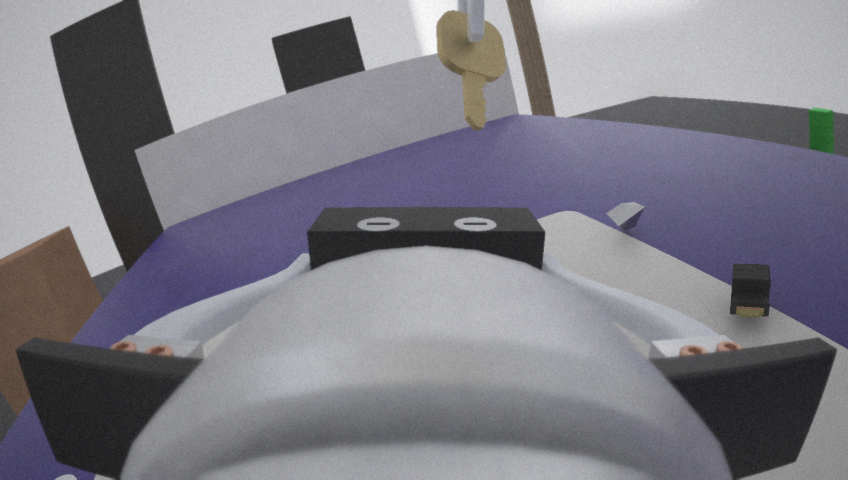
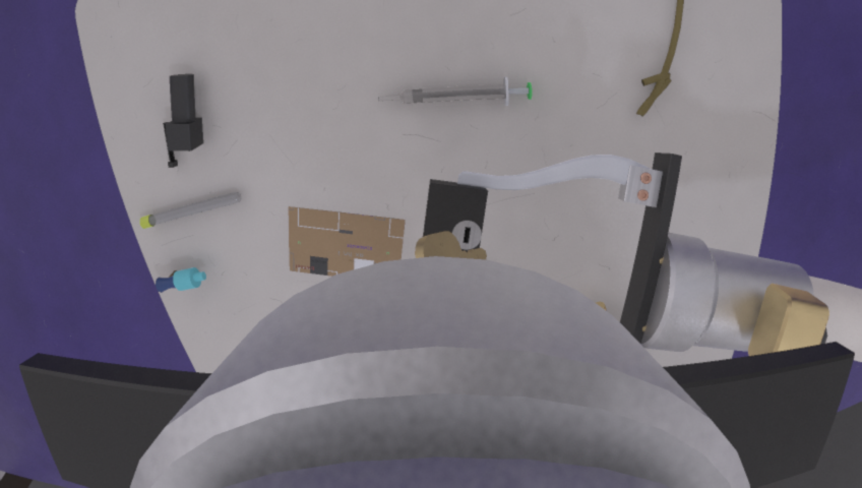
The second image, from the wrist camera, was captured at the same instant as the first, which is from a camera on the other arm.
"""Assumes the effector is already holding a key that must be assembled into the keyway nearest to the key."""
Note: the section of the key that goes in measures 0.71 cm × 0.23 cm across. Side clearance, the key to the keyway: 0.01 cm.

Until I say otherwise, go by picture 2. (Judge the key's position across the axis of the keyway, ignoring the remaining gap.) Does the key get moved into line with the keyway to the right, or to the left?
left
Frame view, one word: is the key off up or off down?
down
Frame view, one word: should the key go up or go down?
up
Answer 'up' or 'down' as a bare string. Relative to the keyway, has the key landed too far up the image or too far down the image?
down
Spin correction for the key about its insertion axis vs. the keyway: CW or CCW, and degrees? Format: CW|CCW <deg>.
CW 27
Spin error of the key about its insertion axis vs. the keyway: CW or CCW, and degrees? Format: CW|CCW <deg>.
CCW 27
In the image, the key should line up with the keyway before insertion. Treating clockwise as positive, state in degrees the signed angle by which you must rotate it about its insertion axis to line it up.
+27°
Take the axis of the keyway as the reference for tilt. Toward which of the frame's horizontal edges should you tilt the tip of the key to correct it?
Toward the top edge
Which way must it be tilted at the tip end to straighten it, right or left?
left
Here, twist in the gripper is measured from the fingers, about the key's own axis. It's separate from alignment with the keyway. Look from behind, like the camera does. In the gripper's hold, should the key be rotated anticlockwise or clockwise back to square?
It should be rotated clockwise by 17 degrees.
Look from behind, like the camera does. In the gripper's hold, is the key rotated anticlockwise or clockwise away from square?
It's rotated anticlockwise by 17 degrees.
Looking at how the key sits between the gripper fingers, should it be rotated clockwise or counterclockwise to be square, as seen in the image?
Clockwise
